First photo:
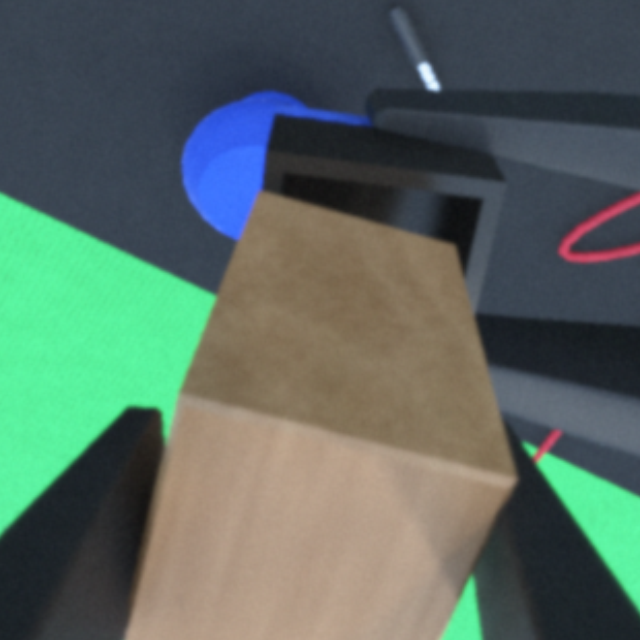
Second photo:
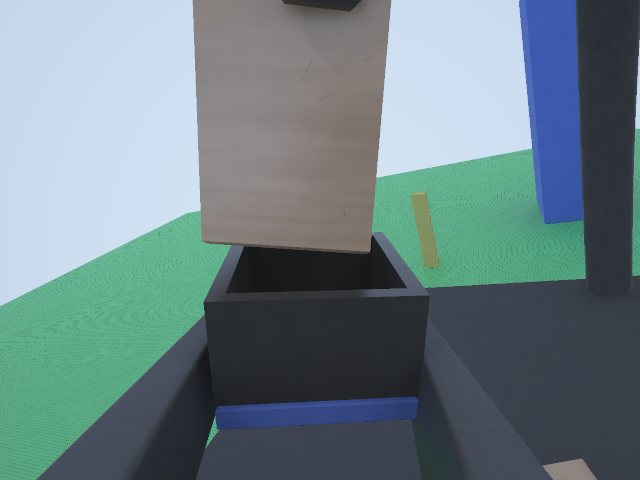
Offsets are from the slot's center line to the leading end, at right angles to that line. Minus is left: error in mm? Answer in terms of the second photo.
-4.4 mm
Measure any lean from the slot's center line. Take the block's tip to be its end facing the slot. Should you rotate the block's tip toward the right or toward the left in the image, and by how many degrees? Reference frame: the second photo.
Toward the right, 3°
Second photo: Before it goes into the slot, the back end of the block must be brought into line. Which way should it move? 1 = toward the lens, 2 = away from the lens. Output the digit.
1
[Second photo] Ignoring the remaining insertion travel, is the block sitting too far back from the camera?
Yes.
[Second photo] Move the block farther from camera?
No
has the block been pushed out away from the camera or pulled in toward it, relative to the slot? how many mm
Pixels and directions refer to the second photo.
pushed out away from the camera, 6.9 mm
